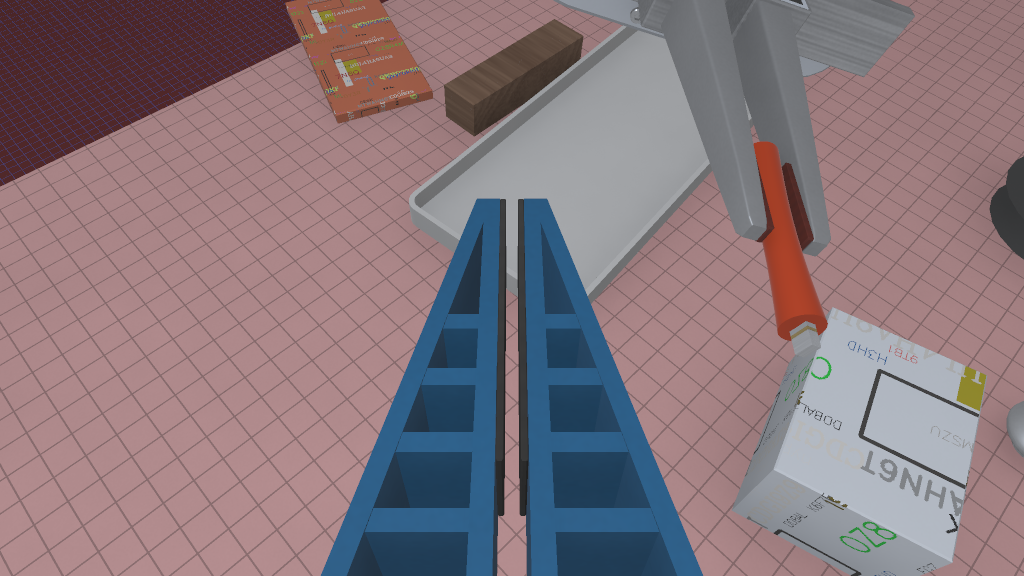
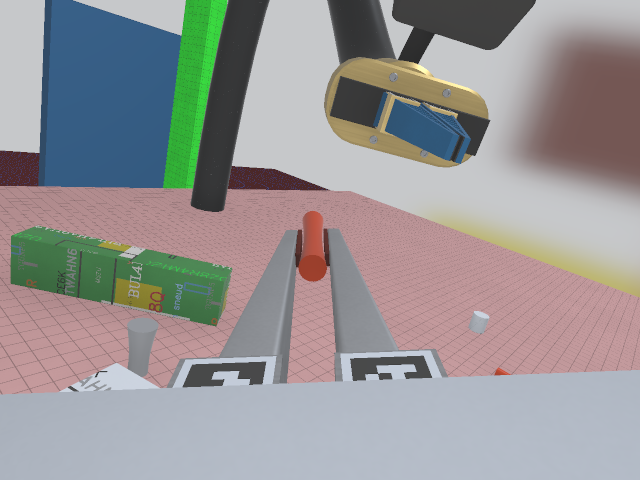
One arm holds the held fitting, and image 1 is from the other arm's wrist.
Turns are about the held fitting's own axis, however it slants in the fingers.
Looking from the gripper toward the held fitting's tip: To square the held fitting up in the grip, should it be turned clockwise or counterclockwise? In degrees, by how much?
9 degrees clockwise

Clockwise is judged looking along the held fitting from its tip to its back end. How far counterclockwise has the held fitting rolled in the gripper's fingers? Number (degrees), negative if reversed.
-9

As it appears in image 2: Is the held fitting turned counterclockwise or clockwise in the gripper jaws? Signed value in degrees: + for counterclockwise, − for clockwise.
9

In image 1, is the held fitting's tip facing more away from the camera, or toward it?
Toward

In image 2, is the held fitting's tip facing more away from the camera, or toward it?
Away
